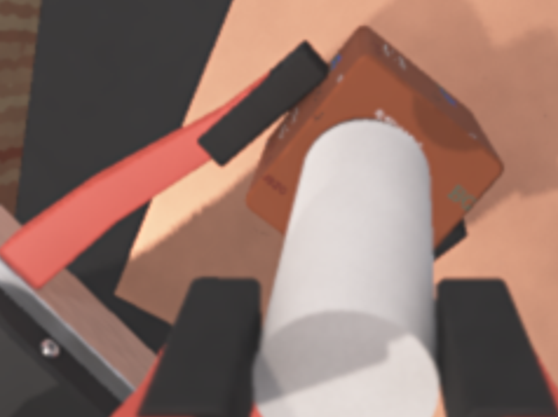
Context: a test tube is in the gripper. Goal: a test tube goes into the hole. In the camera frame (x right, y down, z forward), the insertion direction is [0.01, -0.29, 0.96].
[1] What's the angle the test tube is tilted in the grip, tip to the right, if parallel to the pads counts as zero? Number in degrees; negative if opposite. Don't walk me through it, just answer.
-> 3
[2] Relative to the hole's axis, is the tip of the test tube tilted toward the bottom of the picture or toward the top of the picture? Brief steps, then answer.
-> Tip at (366, 176)
50 mm back along its center line: (350, 327)
If it were straight, that would be at (372, 276)
The difference has a component of 53.5 px toward the bottom of the picture
At about 6.68 px/mm, that's 53.5 / 6.68 = 8.0 mm
Its rear end leans asin(8.0 / 50) = 9° that way, so its tip points toward the top of the picture
=> up
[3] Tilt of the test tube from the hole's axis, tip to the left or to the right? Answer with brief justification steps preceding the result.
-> Tip at (366, 176)
50 mm back along its center line: (350, 327)
If it were straight, that would be at (372, 276)
The difference has a component of 21.6 px to the left
At about 7.25 px/mm, that's 21.6 / 7.25 = 3.0 mm
Its rear end leans asin(3.0 / 50) = 3° that way, so its tip points to the right
=> right
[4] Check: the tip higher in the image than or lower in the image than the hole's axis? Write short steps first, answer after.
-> Tip at (366, 176), hole at (363, 177)
Gap along the axis ≈ 27.1 mm
Pushed straight in, it lands at (364, 142)
Its miss has a component of 35.1 px toward the top of the picture
Scale that way ≈ 4.46 px/mm
Offset = 35.1 / 4.46 = 7.9 mm
=> higher
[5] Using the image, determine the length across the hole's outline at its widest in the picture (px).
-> 122 px
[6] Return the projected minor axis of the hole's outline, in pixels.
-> 117 px
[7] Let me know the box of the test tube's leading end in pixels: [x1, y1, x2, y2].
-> [309, 124, 423, 227]
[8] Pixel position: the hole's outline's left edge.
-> (302, 177)
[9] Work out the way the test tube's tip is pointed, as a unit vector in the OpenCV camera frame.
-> [0.07, -0.44, 0.90]
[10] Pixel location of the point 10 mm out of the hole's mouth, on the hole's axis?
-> (364, 191)
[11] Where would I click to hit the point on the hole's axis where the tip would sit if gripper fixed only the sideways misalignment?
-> (365, 216)
